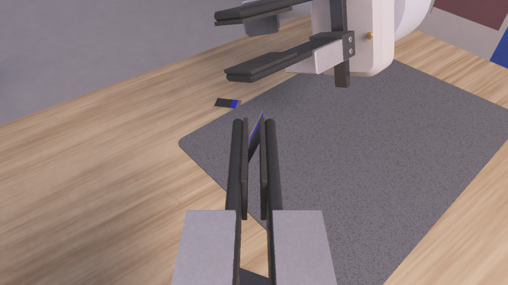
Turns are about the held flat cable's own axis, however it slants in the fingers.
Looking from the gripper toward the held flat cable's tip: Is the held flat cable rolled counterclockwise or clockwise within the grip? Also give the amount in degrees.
22.8° clockwise

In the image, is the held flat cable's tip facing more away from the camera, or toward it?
away
